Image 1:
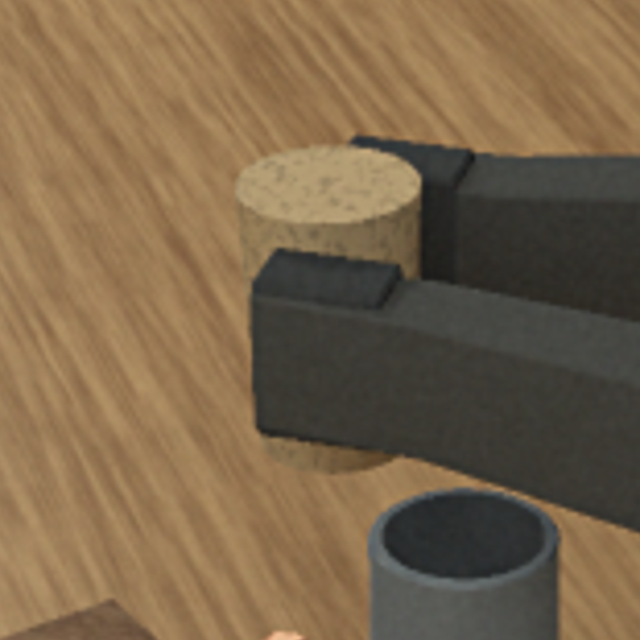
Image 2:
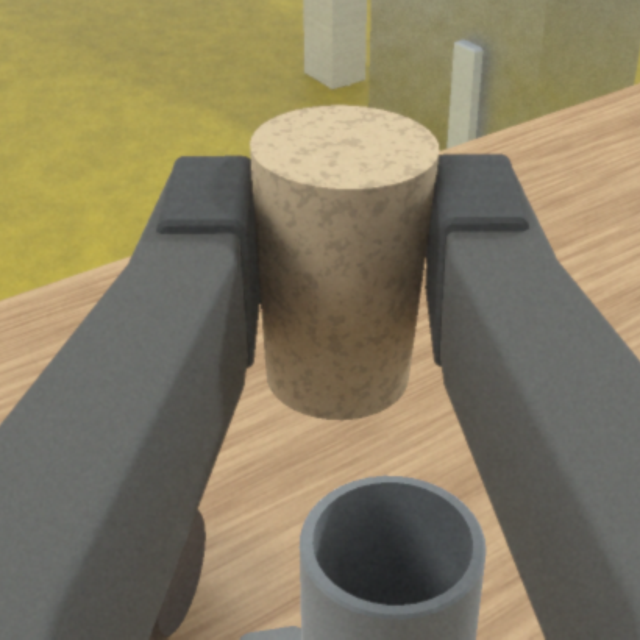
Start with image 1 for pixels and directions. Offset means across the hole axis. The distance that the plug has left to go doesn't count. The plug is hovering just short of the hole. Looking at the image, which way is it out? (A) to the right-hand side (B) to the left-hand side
B
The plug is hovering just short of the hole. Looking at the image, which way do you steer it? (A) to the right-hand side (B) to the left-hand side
A
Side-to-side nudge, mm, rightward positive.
15.4 mm
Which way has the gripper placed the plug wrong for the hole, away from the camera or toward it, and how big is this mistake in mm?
Toward the camera, 2.7 mm.
